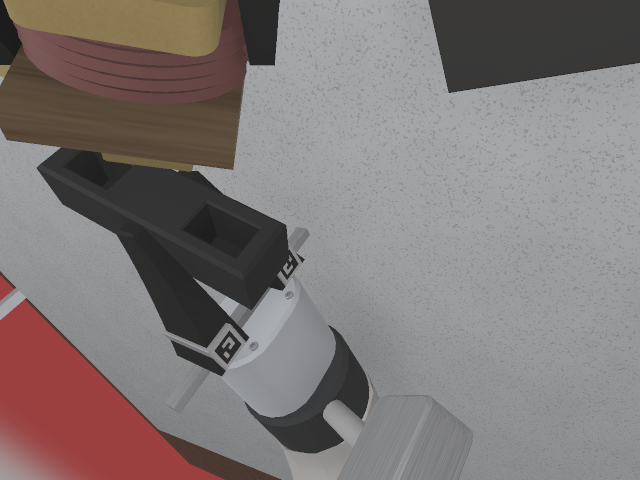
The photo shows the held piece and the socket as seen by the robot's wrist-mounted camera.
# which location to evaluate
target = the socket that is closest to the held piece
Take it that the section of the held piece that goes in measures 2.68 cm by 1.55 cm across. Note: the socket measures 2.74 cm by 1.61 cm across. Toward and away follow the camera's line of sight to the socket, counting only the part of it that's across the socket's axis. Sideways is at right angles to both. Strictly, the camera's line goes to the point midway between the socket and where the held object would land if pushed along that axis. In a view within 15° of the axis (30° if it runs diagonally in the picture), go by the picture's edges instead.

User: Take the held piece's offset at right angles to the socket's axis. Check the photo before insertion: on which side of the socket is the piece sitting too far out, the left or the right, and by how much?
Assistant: The left, 13.4 mm

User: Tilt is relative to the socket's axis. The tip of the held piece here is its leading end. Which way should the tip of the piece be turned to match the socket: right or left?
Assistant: Right

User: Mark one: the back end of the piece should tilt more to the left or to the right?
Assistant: left

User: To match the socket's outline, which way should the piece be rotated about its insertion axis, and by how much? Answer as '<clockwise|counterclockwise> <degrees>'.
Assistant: clockwise 30

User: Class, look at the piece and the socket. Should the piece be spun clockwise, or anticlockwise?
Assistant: clockwise

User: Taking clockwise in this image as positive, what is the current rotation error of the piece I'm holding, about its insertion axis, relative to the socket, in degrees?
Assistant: -30°

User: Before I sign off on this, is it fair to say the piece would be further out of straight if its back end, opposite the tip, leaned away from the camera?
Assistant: No

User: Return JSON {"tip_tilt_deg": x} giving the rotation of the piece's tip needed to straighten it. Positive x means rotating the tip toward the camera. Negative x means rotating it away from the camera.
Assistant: {"tip_tilt_deg": 7}
